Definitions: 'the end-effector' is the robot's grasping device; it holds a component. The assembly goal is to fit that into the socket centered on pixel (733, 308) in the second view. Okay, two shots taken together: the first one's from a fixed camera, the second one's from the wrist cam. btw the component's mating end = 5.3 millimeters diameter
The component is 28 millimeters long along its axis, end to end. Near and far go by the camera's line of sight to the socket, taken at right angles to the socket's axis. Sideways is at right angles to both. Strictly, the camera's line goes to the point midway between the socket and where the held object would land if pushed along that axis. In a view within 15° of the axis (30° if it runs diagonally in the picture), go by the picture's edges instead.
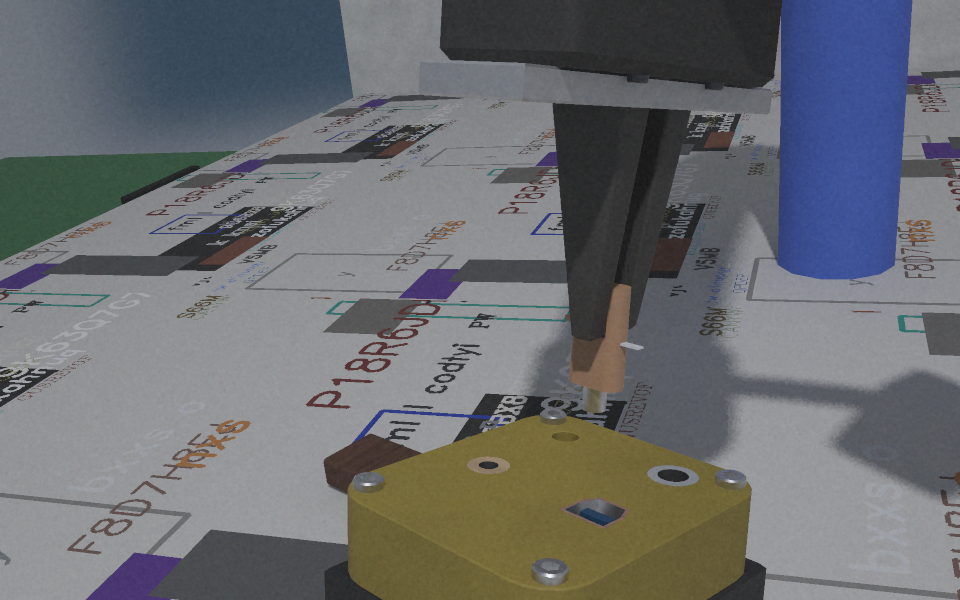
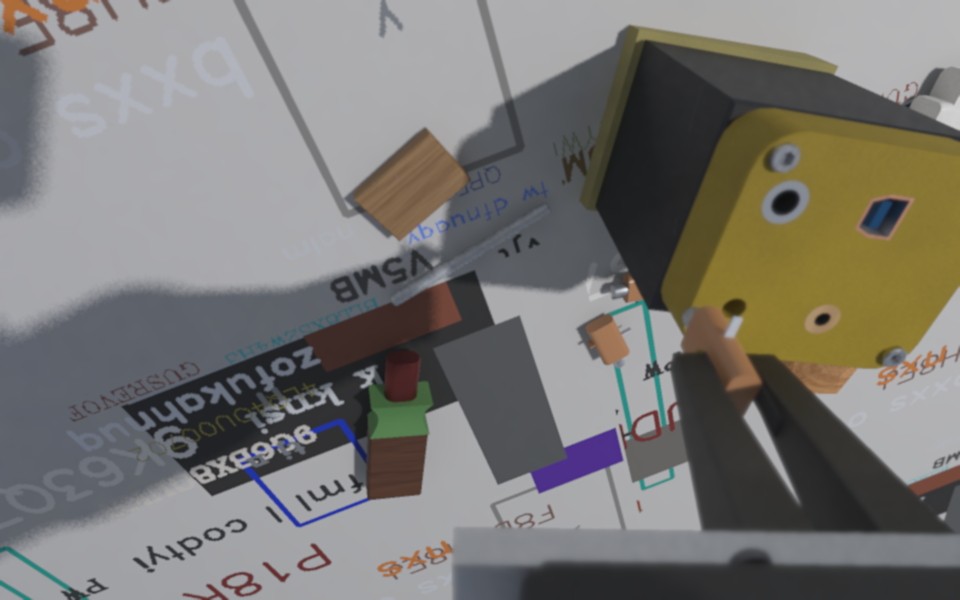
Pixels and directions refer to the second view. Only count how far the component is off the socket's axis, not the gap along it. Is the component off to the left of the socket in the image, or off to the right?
It's off to the left.
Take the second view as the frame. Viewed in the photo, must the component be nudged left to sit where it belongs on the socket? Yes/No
No
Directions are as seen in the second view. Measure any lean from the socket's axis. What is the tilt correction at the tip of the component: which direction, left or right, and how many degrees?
Left, 3°
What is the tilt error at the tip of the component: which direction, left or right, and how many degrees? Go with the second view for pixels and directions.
Right, 3°
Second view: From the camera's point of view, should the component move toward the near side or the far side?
Toward the far side.
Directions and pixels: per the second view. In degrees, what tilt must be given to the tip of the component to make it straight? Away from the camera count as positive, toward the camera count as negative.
-2°
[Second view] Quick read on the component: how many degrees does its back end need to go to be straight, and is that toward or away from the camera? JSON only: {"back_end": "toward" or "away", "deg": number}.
{"back_end": "away", "deg": 2}
